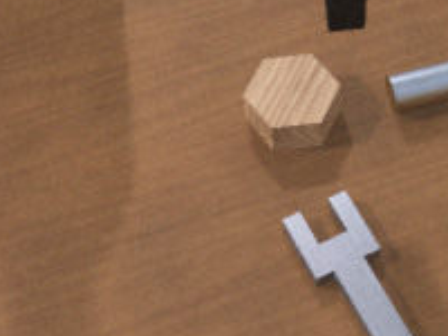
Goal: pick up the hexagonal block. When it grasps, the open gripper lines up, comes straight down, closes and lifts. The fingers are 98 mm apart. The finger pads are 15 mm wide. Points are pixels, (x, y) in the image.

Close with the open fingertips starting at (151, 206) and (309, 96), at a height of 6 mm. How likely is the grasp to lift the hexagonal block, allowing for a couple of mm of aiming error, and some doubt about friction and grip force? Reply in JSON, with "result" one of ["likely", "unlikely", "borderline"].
{"result": "unlikely"}
